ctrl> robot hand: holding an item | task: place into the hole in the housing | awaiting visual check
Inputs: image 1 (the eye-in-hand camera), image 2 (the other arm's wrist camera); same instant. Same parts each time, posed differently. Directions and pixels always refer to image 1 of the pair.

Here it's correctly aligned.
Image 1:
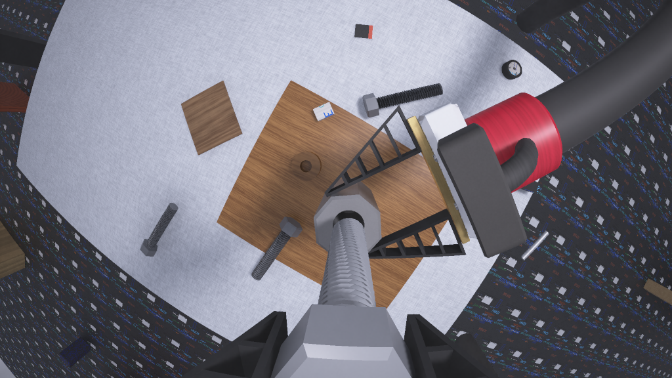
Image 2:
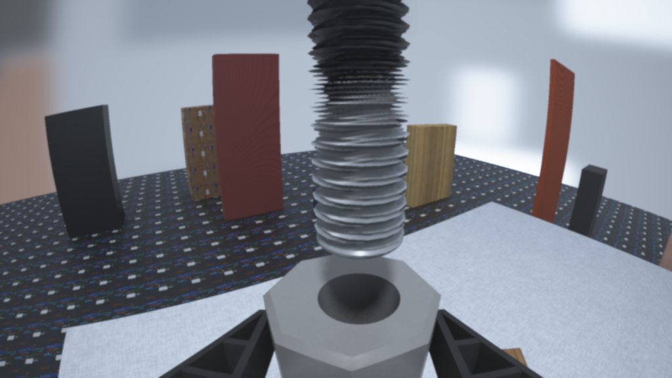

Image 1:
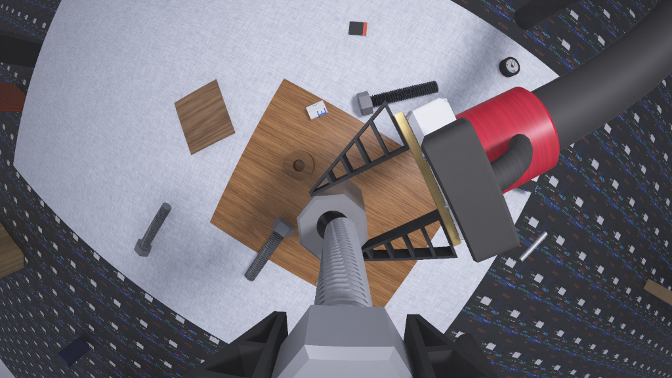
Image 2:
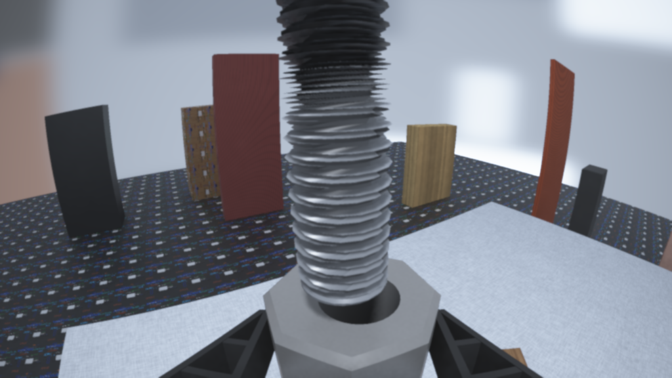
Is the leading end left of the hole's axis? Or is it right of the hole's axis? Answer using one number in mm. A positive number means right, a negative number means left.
+5.5
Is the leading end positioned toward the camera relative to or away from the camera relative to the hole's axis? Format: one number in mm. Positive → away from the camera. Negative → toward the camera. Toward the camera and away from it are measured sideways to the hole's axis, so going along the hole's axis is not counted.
+0.5
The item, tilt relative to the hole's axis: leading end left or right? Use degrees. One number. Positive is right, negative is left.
-2.1
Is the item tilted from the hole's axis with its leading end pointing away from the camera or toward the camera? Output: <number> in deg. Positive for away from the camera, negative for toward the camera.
0.0
